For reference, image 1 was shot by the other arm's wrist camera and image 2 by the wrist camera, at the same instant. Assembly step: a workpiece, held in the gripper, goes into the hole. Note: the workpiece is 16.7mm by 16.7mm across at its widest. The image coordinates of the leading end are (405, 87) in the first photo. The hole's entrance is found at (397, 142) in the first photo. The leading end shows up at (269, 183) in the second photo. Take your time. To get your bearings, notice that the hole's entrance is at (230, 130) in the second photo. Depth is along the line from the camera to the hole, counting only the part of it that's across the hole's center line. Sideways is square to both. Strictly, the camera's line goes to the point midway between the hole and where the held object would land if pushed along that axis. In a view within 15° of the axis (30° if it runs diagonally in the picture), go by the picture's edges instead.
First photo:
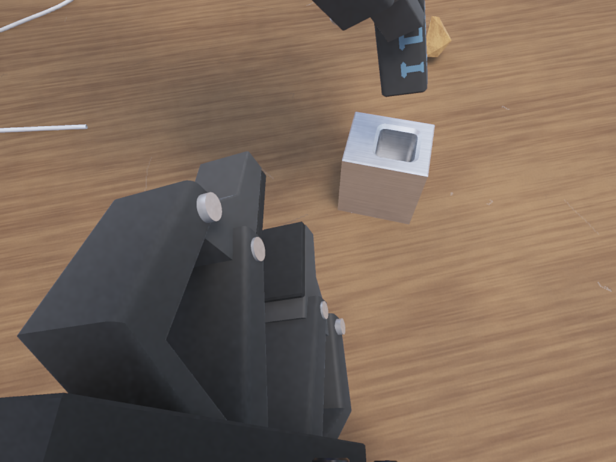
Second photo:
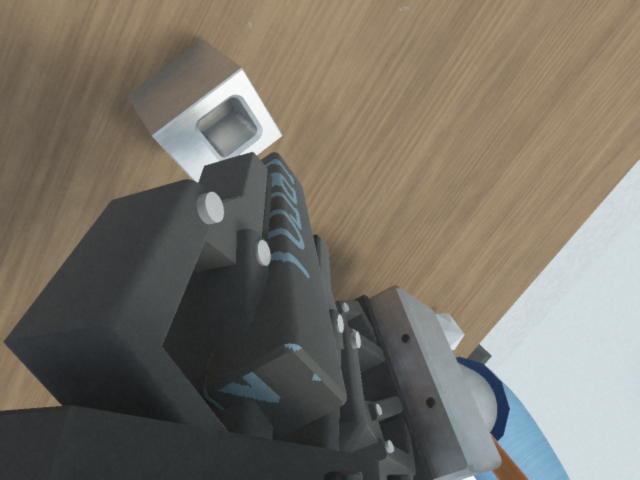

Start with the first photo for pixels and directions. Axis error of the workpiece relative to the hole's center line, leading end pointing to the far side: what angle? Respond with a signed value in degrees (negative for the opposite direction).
-19

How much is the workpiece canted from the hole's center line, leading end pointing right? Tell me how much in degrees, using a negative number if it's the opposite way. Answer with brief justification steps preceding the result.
Leading end at (405, 87)
10 mm back along its center line: (403, 61)
If it were straight, that would be at (410, 65)
The difference has a component of 8.2 px left
At about 2.74 px/mm, that's 8.2 / 2.74 = 3.0 mm
Its tail end leans asin(3.0 / 10) = 17° that way, so its leading end points right
Final answer: 17

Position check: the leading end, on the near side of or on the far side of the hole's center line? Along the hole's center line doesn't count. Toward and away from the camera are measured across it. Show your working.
The first photo: leading end at (405, 87), hole at (397, 142)
The second photo: leading end at (269, 183), hole at (230, 130)
Let g be the gap along the axis, d the offset away from the first photo's camera, and s the offset to the right in the first photo
s ≈ -2.3 mm
In the first photo it looks 20.7 mm out along the axis: 0.69 g + 0.72 d + 0.01 s = 20.7
In the second photo it looks 20.0 mm out along the axis: 0.5 g - 0.85 d + 0.15 s = 20.0
Solving: g = 34.1 mm, d = -3.9 mm
Final answer: Near side

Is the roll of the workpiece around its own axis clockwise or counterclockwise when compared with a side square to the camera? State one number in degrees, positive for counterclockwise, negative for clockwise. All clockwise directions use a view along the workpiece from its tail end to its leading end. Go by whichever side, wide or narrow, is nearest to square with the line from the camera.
-4
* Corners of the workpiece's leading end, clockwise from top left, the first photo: (387, 83), (425, 78), (424, 92), (383, 97)
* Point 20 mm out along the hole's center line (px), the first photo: (405, 109)
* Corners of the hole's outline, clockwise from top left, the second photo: (196, 126), (237, 95), (261, 133), (224, 162)
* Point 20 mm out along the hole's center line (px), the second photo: (252, 152)
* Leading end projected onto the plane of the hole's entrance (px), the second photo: (230, 141)
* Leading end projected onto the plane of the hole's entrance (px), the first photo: (390, 147)
